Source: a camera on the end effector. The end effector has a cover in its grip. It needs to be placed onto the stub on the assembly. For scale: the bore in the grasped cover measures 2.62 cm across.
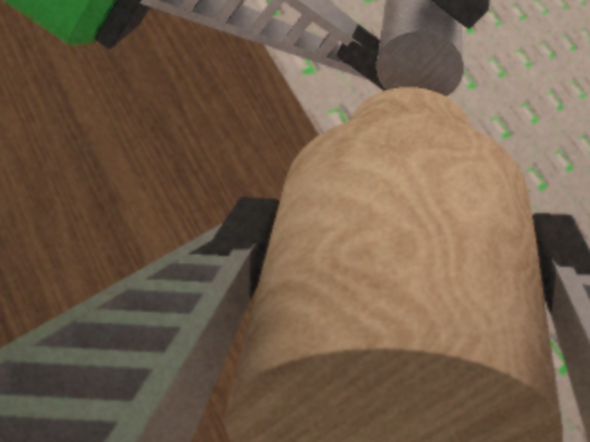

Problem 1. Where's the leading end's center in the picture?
(410, 135)

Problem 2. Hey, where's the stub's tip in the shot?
(420, 68)

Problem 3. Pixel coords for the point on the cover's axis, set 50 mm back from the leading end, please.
(400, 313)

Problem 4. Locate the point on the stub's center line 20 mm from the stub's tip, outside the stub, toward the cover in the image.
(418, 113)

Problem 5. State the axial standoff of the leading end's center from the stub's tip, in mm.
22.5 mm

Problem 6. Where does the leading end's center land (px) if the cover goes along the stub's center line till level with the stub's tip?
(412, 83)

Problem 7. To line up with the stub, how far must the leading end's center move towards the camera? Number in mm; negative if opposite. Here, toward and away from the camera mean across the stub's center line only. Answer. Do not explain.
5.2

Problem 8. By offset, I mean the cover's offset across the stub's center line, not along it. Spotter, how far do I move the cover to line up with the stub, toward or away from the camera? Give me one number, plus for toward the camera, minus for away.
+5.2 mm

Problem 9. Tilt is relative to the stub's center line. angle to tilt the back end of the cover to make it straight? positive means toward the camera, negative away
+3°

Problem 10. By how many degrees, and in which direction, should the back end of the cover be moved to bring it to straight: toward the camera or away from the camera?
3°, toward the camera

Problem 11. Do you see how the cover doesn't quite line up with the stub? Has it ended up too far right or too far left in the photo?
It's ended up too far left.

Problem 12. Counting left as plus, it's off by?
1.8 mm
